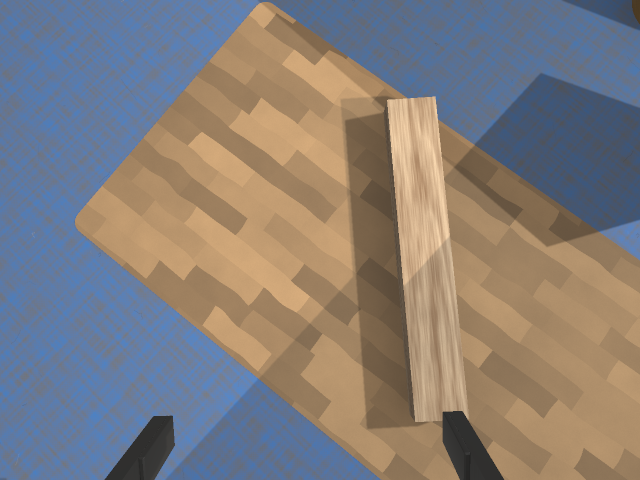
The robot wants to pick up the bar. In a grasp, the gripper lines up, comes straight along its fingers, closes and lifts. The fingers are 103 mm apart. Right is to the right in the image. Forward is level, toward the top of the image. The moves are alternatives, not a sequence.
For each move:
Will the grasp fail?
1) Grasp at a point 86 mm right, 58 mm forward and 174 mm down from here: No
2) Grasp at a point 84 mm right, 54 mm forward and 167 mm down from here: No
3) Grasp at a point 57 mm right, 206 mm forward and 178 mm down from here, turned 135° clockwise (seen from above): Yes
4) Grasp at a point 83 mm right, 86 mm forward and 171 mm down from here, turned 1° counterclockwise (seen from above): No
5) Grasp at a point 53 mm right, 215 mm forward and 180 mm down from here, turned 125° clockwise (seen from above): Yes
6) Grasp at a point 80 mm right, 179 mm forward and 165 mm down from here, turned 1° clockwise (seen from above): No
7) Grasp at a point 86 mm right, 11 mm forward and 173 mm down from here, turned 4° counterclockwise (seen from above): No
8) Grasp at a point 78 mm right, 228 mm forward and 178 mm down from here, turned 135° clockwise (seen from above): Yes
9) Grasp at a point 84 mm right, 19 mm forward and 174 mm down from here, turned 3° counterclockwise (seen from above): No
